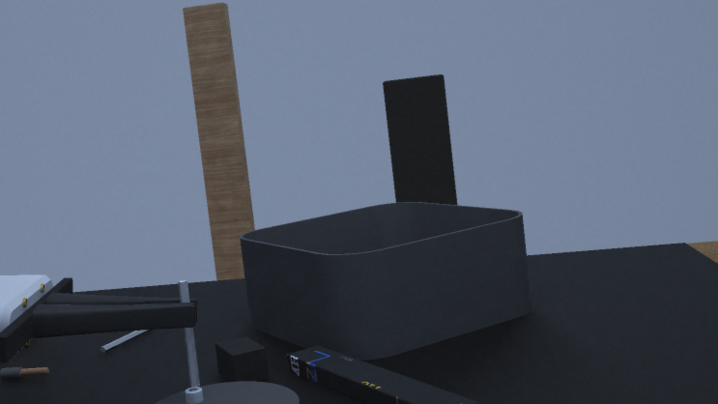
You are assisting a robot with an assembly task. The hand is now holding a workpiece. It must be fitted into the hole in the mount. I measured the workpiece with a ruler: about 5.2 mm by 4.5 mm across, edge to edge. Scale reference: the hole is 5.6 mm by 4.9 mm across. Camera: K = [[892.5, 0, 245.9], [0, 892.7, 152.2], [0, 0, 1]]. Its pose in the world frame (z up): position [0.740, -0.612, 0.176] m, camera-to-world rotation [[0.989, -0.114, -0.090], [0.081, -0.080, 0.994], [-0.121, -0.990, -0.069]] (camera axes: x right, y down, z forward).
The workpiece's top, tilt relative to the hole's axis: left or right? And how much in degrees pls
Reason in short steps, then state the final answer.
Lower end at (195, 386)
50 mm back along its center line: (184, 295)
If it were straight, that would be at (183, 296)
The difference has a component of 0.6 px right
At about 1.84 px/mm, that's 0.6 / 1.84 = 0.3 mm
Its top leans asin(0.3 / 50) = 0° that way
Answer: 0 degrees

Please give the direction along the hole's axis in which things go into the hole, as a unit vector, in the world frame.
[0.00, 0.00, -1.00]

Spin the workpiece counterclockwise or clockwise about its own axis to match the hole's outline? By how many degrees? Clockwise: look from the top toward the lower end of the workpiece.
Unclear from this view: probably between 12 degrees clockwise and 38 degrees counterclockwise. A closer look or another angle would help.

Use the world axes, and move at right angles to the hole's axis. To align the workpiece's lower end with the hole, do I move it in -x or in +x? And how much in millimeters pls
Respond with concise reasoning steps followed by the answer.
Move right ≈ -1.4 mm, along [0.98, 0.18, 0.00]
Move away from the camera ≈ 0.2 mm, along [-0.18, 0.98, 0.00]
x: -1.4 × 0.98 + 0.2 × -0.18 = -1.4 mm
Answer: -x, 1.4 mm

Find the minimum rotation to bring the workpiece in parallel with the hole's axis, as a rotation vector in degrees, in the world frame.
[4, 0, 0]

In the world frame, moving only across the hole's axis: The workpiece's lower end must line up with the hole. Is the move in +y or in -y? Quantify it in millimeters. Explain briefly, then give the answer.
Move right ≈ -1.4 mm, along [0.98, 0.18, 0.00]
Move away from the camera ≈ 0.2 mm, along [-0.18, 0.98, 0.00]
y: -1.4 × 0.18 + 0.2 × 0.98 = -0.1 mm
Answer: -y, 0.1 mm
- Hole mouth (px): (193, 389)
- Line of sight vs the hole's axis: 72 degrees
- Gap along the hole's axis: 1.9 mm
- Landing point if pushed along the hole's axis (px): (195, 389)
